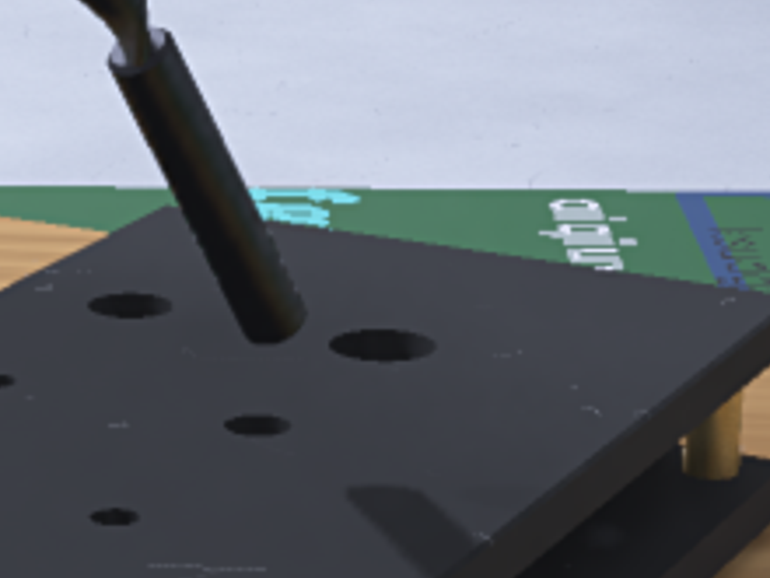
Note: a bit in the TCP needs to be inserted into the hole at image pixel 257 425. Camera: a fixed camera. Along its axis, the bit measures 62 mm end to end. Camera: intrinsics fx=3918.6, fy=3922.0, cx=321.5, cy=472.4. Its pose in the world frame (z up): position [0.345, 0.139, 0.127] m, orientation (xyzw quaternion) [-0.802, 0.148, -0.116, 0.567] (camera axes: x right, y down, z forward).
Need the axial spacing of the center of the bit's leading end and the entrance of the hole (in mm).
11.5 mm
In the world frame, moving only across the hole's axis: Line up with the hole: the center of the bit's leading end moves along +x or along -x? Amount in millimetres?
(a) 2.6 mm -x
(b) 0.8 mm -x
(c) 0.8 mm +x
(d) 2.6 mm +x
d
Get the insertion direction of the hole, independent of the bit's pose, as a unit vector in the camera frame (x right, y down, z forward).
[-0.02, 0.94, 0.33]
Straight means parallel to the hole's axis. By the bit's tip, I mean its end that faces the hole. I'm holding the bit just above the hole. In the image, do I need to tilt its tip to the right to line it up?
No
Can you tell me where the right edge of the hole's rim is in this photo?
(291, 426)
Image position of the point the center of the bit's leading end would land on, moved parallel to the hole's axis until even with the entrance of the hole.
(275, 471)
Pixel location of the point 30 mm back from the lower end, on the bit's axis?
(125, 21)
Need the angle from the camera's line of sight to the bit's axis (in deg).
53°
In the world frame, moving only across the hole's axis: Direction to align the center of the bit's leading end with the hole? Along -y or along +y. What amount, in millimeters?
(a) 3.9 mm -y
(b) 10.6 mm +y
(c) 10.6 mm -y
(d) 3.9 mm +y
b
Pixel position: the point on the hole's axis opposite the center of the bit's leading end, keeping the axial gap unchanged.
(259, 284)
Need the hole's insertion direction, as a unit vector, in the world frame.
[0.00, 0.00, -1.00]
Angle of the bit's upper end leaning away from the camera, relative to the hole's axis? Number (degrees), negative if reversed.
-23
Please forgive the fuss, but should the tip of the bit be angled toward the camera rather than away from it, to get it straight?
Yes
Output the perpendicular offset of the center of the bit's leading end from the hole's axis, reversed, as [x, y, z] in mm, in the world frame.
[2.6, 10.6, 0.0]
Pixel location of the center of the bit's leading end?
(277, 326)
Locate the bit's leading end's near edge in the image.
(281, 342)
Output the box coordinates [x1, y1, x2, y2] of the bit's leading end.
[252, 307, 303, 345]
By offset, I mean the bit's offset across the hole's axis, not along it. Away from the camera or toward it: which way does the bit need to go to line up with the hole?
away
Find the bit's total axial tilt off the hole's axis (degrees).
31°
